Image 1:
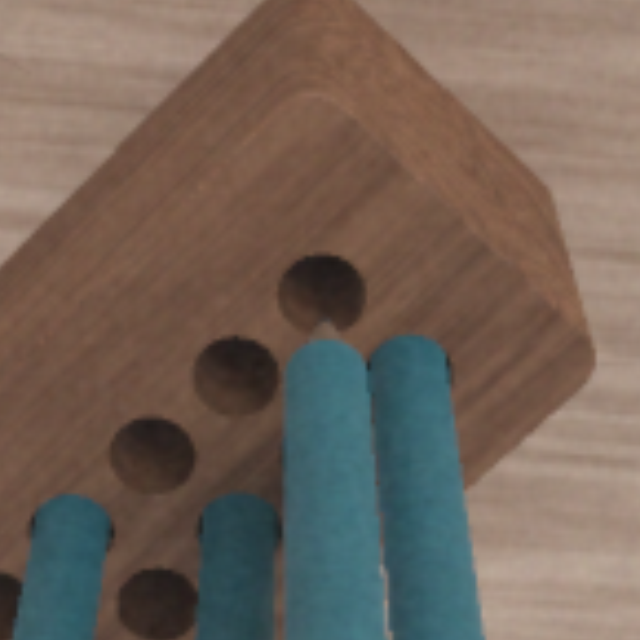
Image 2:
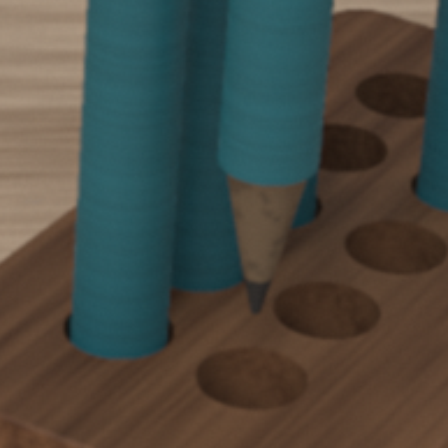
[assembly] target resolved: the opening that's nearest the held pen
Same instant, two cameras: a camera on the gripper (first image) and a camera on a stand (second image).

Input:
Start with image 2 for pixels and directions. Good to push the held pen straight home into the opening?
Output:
Yes. It's lined up and straight, so slide it straight in.
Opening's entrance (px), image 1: [321, 295]
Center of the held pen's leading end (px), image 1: [324, 320]
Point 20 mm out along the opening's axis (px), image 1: [324, 363]
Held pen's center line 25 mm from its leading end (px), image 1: [327, 409]
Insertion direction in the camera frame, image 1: [-0.01, -0.43, 0.90]
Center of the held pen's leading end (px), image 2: [255, 311]
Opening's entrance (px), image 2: [251, 378]
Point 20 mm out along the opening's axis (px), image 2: [266, 200]
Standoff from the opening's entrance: 7.7 mm
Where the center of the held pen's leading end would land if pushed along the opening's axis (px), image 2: [249, 379]
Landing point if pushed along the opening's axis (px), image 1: [323, 294]
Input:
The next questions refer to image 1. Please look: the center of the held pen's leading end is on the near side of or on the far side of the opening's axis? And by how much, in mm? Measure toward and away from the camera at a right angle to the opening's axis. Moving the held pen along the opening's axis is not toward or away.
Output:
0.1 mm to the near side
